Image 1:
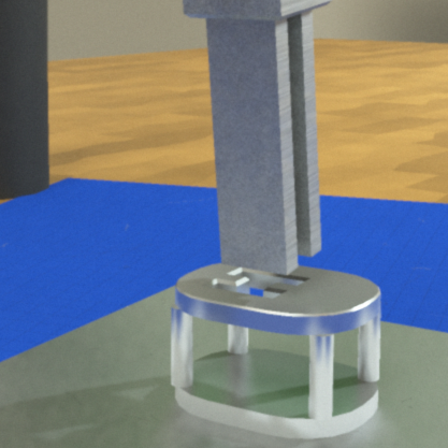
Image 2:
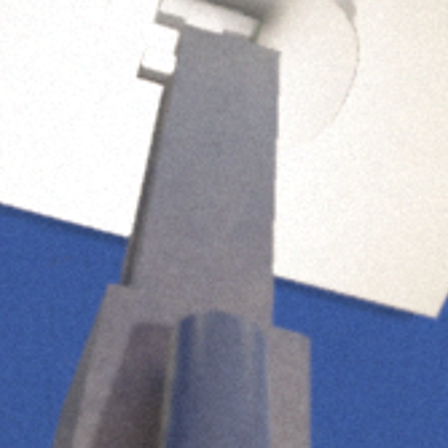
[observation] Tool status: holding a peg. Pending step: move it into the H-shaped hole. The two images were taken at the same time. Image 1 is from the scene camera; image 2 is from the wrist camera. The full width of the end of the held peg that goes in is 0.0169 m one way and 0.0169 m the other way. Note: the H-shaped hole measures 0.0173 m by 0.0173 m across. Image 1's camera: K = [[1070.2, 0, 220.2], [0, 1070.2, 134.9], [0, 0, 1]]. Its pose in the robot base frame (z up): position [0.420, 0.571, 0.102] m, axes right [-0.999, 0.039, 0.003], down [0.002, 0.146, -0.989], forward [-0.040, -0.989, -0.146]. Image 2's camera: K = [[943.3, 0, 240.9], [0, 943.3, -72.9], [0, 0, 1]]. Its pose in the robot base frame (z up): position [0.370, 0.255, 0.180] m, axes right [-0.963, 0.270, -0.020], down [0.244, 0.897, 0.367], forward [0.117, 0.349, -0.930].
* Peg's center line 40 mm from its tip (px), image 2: (195, 257)

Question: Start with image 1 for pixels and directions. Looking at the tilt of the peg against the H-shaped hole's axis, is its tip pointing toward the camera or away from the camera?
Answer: Away

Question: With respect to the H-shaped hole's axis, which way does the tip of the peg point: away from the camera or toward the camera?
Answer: Away
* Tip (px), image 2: (218, 75)

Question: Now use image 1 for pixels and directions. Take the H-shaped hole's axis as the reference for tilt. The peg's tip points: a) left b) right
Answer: b

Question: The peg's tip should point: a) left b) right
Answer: a

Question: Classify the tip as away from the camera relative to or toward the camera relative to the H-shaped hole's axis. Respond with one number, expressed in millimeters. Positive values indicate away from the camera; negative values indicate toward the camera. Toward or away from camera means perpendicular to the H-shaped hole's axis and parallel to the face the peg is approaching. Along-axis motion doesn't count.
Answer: -2

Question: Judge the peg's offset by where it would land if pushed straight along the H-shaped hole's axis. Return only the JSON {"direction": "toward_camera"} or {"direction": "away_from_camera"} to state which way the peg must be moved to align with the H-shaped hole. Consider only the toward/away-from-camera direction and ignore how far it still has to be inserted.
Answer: {"direction": "away_from_camera"}
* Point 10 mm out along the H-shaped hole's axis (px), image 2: (194, 78)
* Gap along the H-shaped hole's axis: 7 mm
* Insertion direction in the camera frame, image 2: [0.02, -0.37, 0.93]
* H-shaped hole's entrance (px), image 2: (198, 49)
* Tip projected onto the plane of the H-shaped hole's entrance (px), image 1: (271, 284)

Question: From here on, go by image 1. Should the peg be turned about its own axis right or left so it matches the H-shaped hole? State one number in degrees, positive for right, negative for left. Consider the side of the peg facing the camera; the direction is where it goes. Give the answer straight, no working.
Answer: +0.7
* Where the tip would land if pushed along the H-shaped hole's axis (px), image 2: (220, 56)
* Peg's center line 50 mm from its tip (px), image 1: (261, 41)
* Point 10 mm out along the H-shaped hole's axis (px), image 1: (256, 240)
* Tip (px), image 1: (271, 256)
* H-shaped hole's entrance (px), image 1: (256, 281)

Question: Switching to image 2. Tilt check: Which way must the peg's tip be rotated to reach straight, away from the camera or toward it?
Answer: The tip must be rotated 7.1° away from the camera.
